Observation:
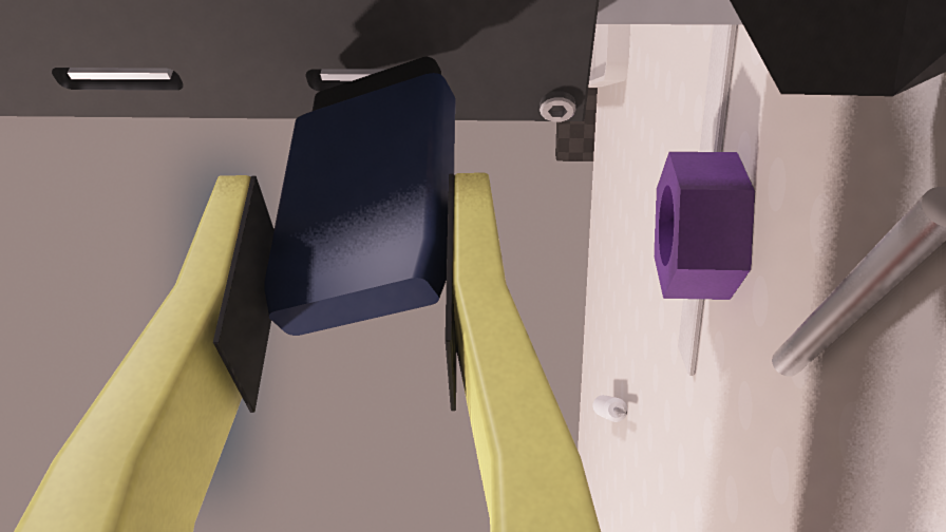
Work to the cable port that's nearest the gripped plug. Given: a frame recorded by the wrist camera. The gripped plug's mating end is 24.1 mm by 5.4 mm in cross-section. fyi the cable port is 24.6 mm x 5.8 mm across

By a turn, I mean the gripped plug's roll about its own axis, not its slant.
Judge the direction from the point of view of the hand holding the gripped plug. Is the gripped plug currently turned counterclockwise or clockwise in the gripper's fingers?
Counterclockwise
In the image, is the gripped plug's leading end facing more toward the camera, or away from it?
Away
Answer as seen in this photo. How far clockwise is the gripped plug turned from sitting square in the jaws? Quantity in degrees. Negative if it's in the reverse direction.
-21
